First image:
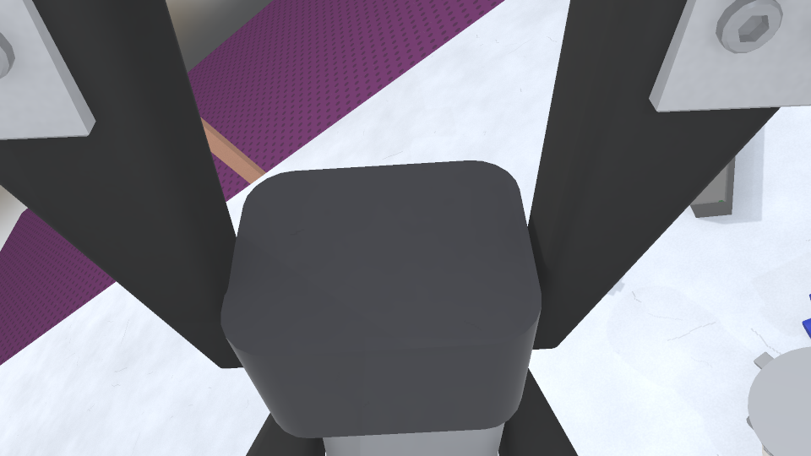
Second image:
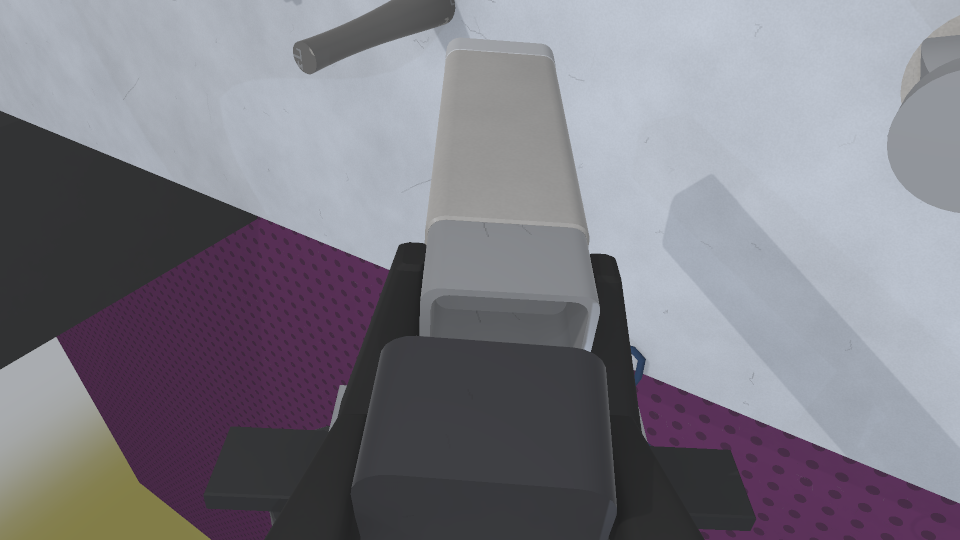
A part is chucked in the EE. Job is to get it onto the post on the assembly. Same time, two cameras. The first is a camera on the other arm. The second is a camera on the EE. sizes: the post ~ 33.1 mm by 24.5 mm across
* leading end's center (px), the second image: (490, 394)
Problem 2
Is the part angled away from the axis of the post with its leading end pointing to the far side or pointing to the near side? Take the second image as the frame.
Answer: near side
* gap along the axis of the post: 10 mm
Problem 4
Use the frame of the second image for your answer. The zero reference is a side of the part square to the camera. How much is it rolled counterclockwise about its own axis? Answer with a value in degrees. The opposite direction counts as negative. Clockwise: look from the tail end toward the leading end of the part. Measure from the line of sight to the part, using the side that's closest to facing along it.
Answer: 0
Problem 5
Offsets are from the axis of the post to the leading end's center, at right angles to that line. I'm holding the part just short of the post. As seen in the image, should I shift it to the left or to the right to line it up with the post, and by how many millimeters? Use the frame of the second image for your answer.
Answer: To the right, 3 mm
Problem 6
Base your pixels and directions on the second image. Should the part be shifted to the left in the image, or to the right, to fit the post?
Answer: It should be shifted to the right.
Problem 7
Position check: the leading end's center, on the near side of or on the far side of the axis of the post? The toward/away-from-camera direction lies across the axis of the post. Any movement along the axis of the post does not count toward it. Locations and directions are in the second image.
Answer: far side
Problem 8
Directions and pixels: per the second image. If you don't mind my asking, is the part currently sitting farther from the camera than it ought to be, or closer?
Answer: farther
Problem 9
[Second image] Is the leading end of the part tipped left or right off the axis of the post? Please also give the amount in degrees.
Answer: 4° right
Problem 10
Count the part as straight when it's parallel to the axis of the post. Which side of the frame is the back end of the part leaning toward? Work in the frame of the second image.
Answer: Left
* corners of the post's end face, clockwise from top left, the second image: (420, 287), (603, 297), (581, 389), (418, 381)
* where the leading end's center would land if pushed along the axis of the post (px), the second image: (490, 354)
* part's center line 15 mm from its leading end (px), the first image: (387, 292)
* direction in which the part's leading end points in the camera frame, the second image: [0.06, -0.70, 0.71]
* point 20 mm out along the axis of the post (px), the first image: (411, 288)
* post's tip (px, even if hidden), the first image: (411, 359)
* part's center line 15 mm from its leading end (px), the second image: (485, 468)
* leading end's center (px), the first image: (395, 343)
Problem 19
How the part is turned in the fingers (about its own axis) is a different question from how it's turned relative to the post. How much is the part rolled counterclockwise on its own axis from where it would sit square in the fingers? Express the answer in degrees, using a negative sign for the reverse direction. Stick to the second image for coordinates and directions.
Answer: -2
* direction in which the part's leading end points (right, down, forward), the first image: [0.05, 0.64, 0.77]
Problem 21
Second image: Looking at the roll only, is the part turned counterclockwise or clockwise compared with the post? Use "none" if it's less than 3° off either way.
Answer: none
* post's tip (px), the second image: (506, 341)
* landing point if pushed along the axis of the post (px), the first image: (396, 377)
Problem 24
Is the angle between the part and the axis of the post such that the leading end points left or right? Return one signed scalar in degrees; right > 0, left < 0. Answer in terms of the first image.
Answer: 3
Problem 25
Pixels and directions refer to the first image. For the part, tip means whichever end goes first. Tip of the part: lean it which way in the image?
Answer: Left
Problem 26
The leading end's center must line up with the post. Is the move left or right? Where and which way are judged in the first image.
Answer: right
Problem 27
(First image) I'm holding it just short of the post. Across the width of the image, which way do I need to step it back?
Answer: To the right.
